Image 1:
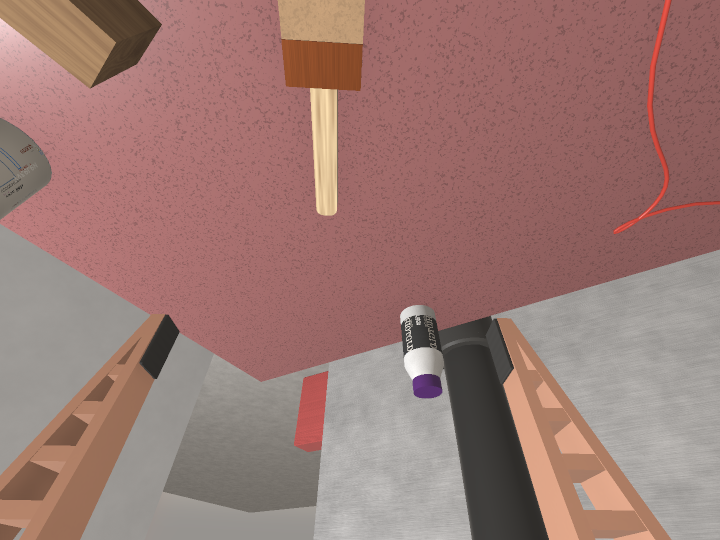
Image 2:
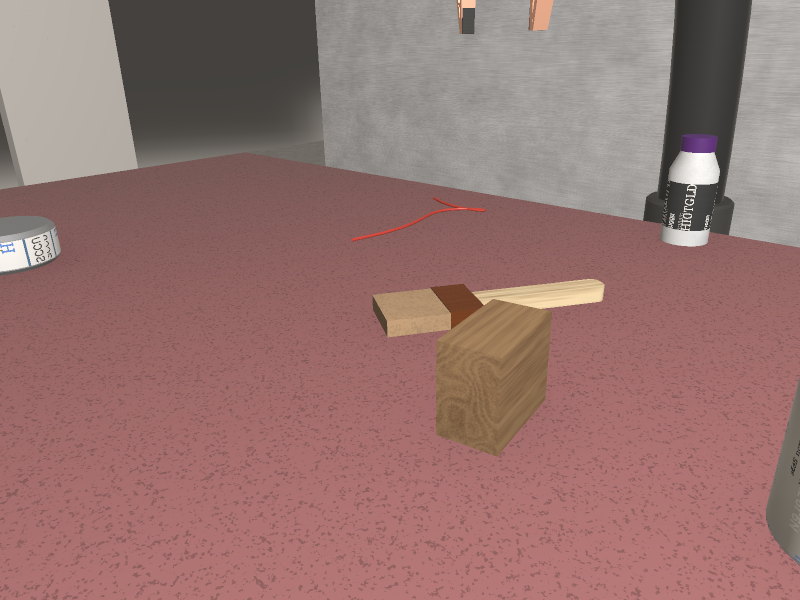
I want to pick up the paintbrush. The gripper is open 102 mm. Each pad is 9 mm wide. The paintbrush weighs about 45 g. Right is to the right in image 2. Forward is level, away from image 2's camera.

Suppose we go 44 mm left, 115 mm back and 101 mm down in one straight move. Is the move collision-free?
Yes.
